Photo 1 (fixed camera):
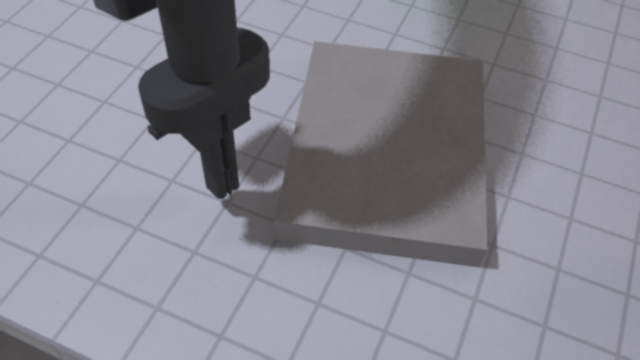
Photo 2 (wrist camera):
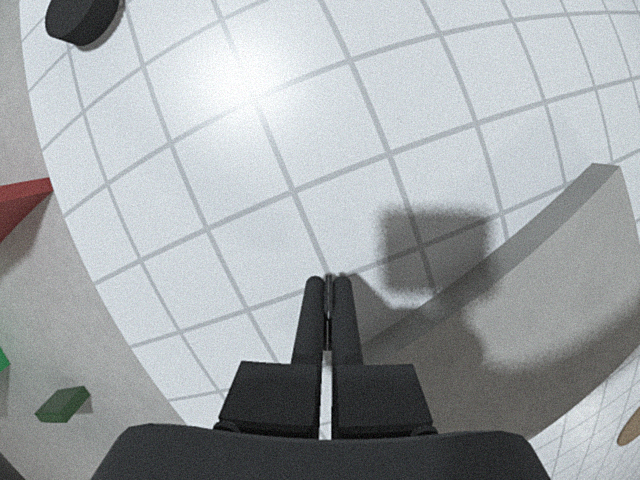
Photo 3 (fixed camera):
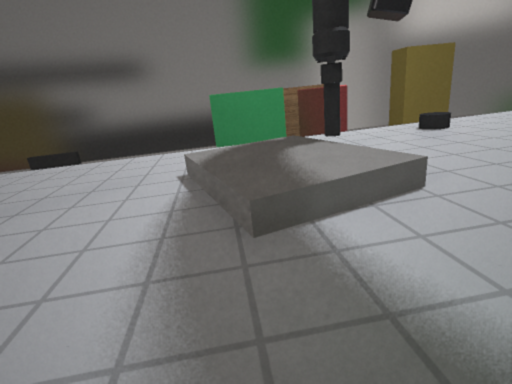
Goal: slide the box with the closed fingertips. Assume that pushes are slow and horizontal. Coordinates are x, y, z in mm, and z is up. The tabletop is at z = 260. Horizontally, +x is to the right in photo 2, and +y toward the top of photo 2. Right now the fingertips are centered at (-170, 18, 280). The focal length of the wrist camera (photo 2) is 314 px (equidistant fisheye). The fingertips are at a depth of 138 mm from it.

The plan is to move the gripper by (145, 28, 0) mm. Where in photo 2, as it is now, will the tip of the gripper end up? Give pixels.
(592, 238)

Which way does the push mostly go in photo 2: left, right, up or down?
right

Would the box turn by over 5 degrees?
Yes
